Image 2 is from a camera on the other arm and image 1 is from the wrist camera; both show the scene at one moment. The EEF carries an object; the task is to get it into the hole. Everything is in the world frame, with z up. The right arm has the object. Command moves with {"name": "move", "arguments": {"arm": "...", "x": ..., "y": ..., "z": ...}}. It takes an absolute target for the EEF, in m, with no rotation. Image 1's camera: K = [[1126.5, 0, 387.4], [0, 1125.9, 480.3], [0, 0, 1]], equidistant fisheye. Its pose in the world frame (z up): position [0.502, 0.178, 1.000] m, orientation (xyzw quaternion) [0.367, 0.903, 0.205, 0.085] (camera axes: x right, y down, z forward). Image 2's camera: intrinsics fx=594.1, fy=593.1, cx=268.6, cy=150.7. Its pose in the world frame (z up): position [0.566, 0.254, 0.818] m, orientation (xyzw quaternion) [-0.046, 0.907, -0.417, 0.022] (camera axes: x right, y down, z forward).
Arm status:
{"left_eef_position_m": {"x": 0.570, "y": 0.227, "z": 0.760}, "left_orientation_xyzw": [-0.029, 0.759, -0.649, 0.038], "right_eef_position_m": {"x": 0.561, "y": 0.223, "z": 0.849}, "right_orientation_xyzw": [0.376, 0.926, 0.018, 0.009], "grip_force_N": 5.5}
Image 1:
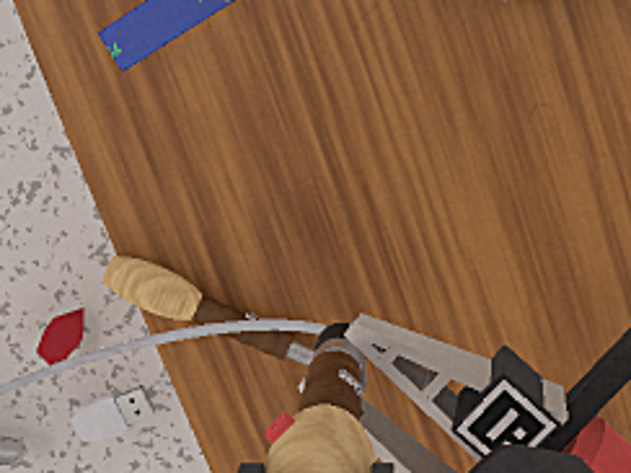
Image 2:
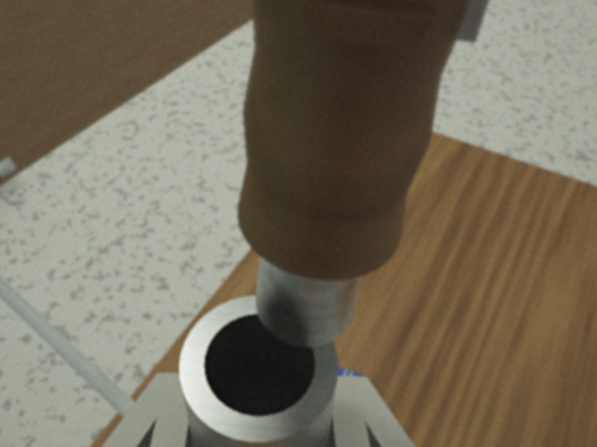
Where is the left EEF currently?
{"x": 0.570, "y": 0.227, "z": 0.760}

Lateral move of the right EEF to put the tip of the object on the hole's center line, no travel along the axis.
{"name": "move", "arguments": {"arm": "right", "x": 0.564, "y": 0.226, "z": 0.849}}
